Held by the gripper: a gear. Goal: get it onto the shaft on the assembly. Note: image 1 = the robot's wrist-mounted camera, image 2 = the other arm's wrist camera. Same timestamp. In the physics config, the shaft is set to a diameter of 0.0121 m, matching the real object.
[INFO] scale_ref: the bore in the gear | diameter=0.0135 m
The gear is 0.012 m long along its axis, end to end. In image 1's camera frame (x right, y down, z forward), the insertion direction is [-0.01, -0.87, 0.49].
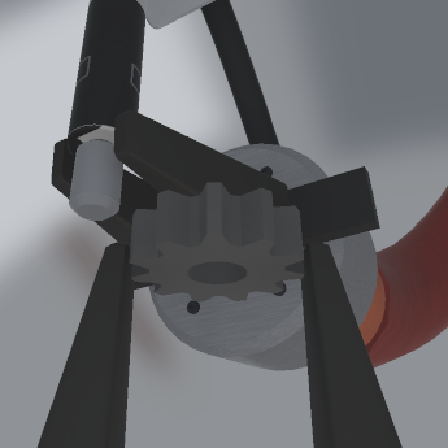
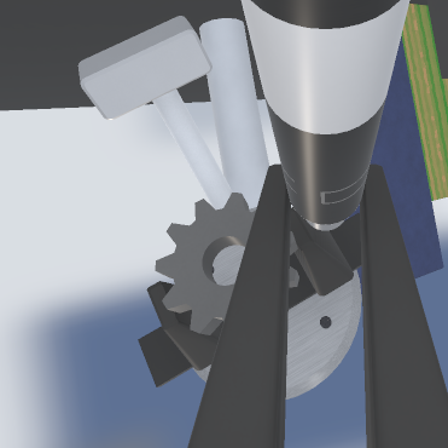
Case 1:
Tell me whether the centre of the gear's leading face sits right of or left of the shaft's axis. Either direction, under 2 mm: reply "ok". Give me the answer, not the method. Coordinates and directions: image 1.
right
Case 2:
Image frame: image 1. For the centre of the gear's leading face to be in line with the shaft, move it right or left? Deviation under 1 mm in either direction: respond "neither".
left
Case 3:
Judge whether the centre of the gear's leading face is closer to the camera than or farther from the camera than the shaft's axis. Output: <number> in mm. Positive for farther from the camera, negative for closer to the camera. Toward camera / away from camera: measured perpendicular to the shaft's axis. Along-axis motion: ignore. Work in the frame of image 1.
-6.9
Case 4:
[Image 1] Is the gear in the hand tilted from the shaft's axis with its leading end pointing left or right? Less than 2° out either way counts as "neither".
neither
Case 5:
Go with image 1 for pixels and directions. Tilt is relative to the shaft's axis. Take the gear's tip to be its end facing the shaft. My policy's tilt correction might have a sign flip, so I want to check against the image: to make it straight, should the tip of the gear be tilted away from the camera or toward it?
The tip should be tilted away from the camera.
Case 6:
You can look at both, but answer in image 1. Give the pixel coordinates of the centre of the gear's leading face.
[216, 227]
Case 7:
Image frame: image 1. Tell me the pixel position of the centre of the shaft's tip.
[93, 212]
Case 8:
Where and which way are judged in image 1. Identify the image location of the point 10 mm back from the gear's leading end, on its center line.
[217, 267]
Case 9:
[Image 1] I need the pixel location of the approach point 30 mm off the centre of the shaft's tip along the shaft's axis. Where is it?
[79, 333]
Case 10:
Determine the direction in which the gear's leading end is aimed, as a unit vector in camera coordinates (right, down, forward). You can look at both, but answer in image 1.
[-0.01, -0.89, 0.46]
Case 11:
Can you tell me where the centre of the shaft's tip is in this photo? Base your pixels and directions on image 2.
[325, 210]
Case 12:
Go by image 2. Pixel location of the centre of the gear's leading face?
[226, 260]
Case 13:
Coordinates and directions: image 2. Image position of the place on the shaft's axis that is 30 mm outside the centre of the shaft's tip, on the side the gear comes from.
[325, 234]
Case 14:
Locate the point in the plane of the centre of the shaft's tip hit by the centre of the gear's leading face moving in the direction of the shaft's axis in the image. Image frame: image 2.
[222, 256]
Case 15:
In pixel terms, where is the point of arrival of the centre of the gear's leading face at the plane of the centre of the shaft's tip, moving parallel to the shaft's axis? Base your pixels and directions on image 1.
[216, 205]
